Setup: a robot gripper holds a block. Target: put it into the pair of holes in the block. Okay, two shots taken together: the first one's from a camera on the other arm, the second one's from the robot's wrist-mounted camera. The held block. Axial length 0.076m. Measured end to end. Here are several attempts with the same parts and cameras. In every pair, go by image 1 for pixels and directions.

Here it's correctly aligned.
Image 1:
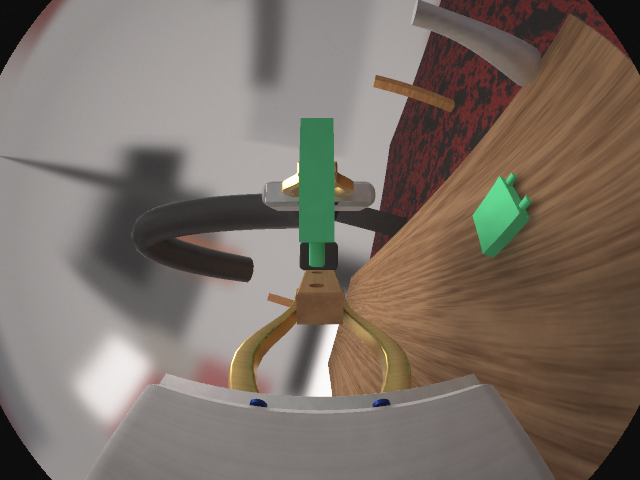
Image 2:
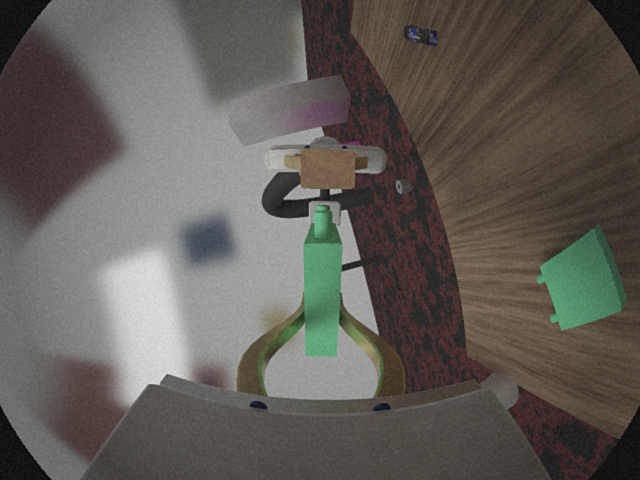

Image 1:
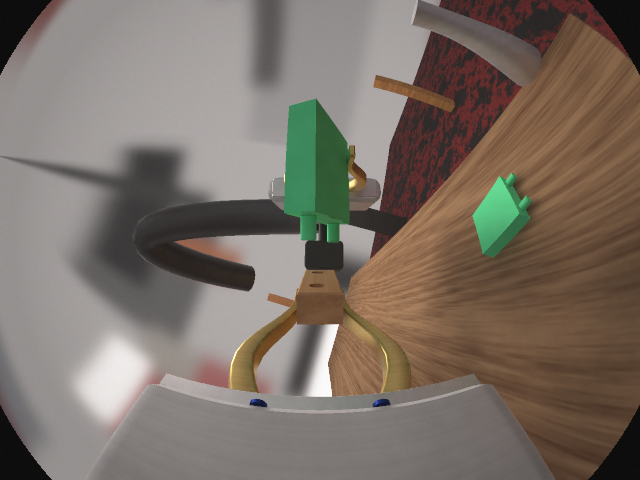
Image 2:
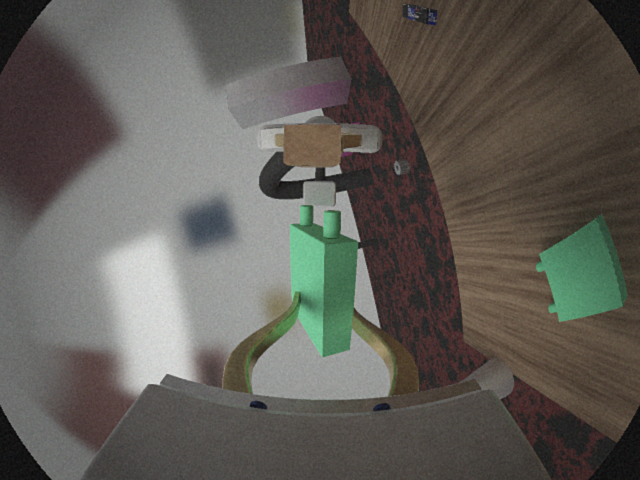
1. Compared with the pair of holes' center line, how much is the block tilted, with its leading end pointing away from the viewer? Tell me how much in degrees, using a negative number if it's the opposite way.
-5
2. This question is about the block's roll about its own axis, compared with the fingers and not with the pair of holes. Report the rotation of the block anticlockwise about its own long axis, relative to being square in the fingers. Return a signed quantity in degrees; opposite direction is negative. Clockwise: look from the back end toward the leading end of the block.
-23
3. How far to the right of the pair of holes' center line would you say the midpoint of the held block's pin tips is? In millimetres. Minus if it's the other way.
+3.1
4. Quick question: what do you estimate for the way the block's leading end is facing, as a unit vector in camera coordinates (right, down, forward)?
[0.00, 1.00, -0.04]
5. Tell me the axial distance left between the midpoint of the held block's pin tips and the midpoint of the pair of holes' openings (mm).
22.4 mm

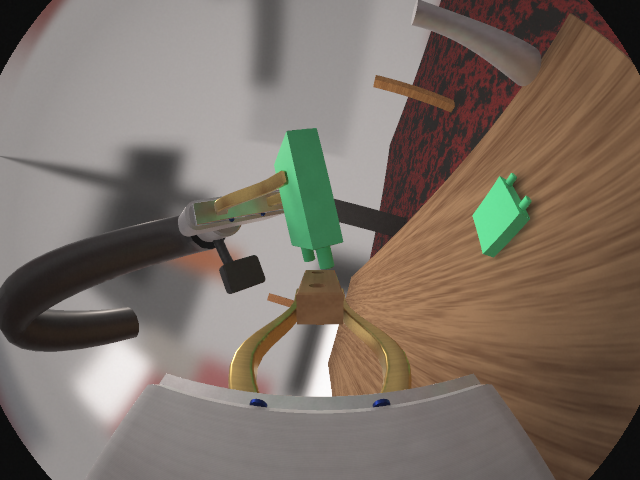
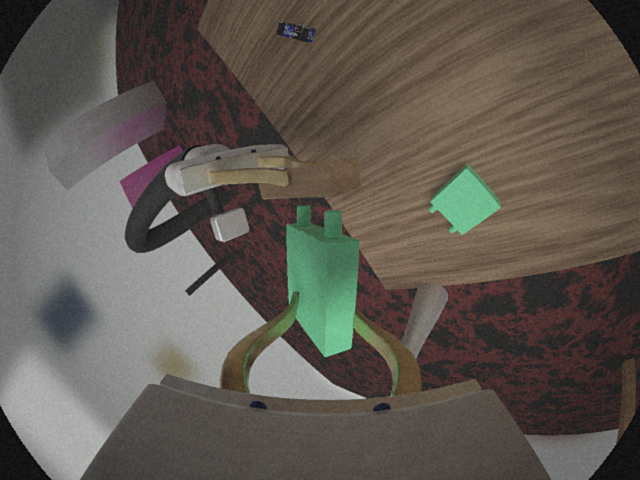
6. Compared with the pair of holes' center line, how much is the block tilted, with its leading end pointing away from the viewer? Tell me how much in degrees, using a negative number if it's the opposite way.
+3
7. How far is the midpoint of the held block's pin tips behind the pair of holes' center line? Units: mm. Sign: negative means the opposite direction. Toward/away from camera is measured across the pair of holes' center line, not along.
+7.4
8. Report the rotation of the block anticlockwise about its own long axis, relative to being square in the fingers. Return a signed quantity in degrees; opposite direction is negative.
-27
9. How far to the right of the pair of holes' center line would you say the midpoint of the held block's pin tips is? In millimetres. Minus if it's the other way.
+0.1
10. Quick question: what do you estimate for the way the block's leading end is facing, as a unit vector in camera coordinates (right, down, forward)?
[0.22, 0.97, 0.08]
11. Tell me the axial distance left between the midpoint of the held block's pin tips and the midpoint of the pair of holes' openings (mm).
7.7 mm
